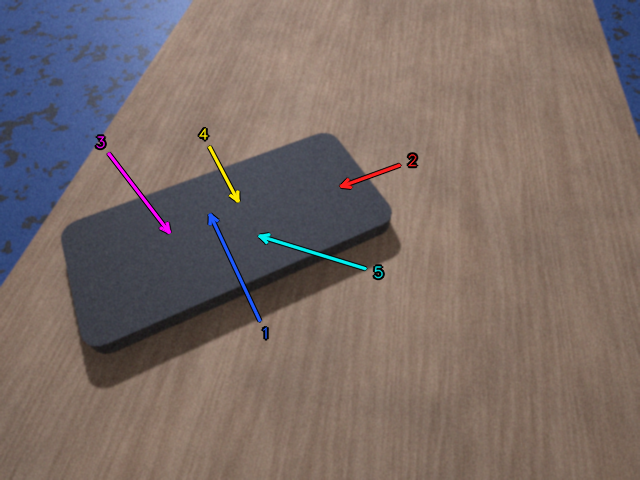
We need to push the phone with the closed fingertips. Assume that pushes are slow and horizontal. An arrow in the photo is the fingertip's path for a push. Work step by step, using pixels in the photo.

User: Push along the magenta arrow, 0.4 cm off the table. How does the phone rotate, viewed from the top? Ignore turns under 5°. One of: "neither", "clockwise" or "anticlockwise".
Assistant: Center of mass: (230, 227)
Path: (109, 153) to (168, 231)
Looking along the push, its line passes 2.5 cm right of the center of mass.
Pushing on the right turns it counterclockwise.
Answer: anticlockwise
